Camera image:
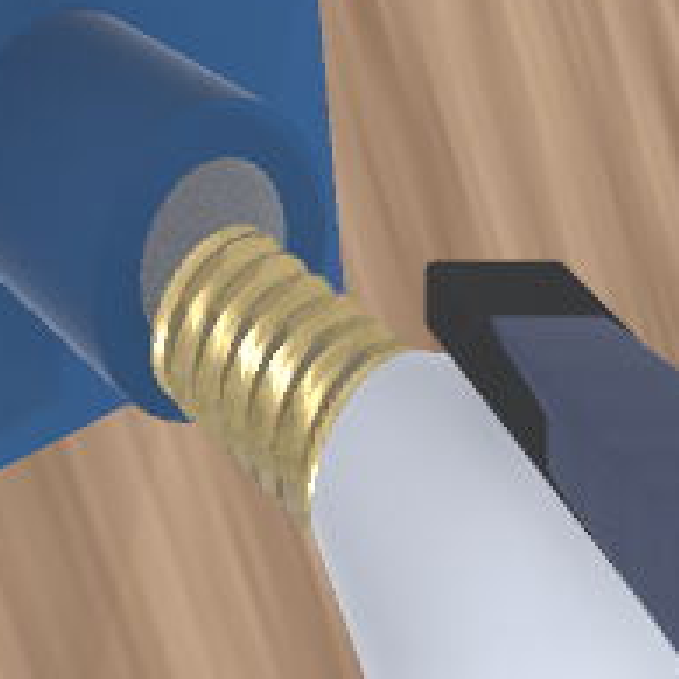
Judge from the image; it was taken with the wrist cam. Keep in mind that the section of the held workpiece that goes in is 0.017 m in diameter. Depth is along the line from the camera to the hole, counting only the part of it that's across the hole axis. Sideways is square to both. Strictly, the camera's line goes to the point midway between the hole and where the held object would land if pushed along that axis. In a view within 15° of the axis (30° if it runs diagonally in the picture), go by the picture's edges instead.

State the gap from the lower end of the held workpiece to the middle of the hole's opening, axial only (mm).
4.2
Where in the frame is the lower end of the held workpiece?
(212, 309)
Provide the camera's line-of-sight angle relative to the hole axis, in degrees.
51
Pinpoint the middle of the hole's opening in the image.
(215, 257)
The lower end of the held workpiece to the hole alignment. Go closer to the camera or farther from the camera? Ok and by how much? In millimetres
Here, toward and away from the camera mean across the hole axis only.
2.8 mm farther
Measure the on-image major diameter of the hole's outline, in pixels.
205
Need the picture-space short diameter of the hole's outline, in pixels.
137
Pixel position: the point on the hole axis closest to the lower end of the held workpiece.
(249, 282)
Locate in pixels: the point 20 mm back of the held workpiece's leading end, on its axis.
(416, 485)
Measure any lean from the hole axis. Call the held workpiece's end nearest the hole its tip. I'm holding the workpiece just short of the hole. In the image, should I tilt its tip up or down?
Down
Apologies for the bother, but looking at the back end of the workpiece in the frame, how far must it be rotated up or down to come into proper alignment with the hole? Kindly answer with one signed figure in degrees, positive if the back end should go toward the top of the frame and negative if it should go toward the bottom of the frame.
+3°
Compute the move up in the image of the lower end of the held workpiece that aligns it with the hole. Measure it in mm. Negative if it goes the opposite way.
3.9
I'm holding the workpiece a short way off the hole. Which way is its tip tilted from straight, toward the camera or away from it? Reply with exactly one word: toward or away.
toward
